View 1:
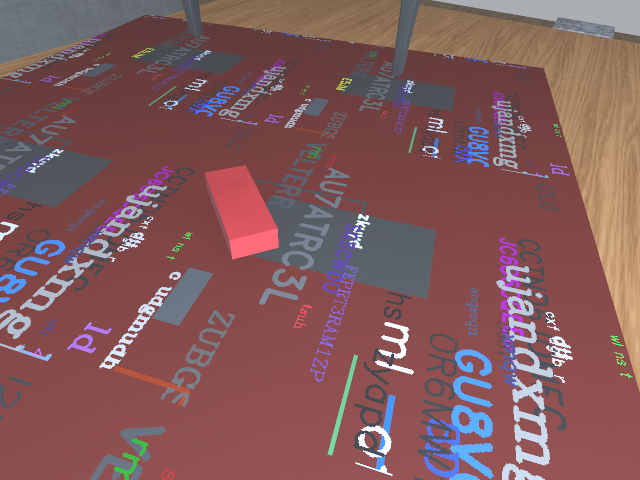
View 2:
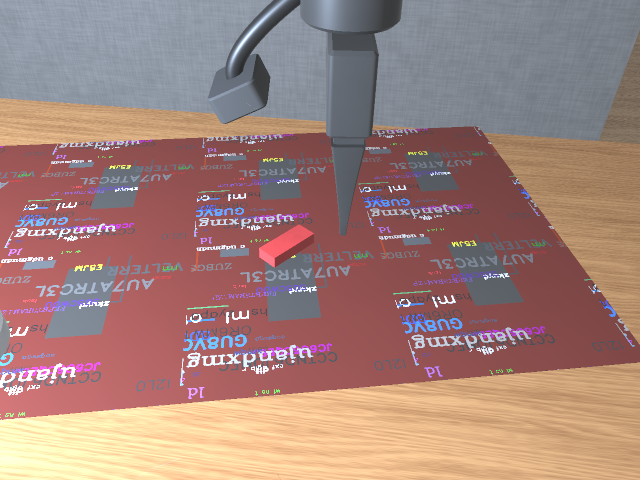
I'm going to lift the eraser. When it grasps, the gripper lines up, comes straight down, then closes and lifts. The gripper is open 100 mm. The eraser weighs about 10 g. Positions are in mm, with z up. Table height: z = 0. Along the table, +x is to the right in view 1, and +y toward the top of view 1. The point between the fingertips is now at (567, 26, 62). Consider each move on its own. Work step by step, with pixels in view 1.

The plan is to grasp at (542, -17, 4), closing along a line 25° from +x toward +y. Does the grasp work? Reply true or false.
Open fingertips: (126, 235) and (328, 187)
Their height above the table: 4 mm
Way in: clear.
The fingers overlap it by 8 mm from their tips.
Width at the pads: 20 mm
Once gripped, the pads press on it head-on.
Weight: about 10 g
Center of mass: (239, 208), 2 mm horizontally from the middle of where it's gripped
The pads can hold that.
Answer: true

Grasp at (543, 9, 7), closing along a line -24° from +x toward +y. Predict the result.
Open fingertips: (168, 149) and (332, 198)
Their height above the table: 7 mm
Way in: clear.
The fingers overlap it by 4 mm from their tips.
They only catch its edge, so the first finger pushes it aside.
Answer: A finger catches its edge, and pushes it aside.
